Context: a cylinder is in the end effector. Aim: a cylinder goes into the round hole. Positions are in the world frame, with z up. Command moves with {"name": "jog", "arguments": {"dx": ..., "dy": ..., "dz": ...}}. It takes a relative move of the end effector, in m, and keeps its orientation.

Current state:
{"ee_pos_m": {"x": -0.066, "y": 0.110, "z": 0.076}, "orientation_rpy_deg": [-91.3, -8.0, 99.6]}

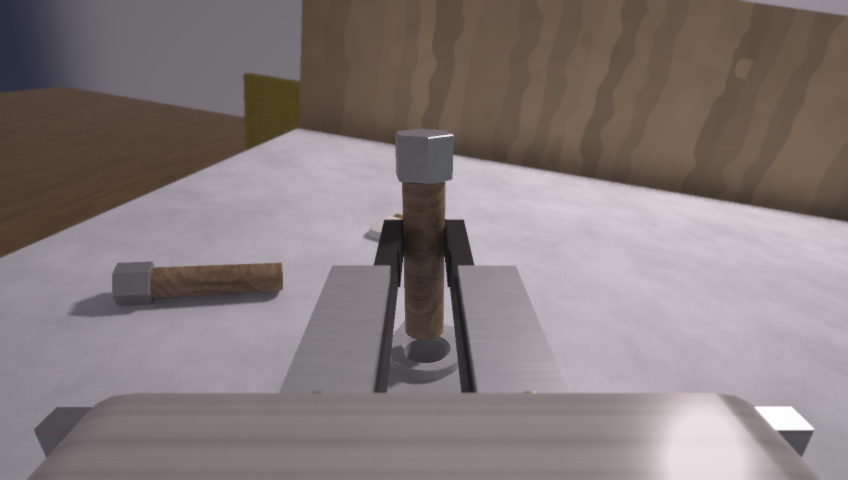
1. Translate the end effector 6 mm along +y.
{"name": "jog", "arguments": {"dx": 0.000, "dy": 0.006, "dz": 0.000}}
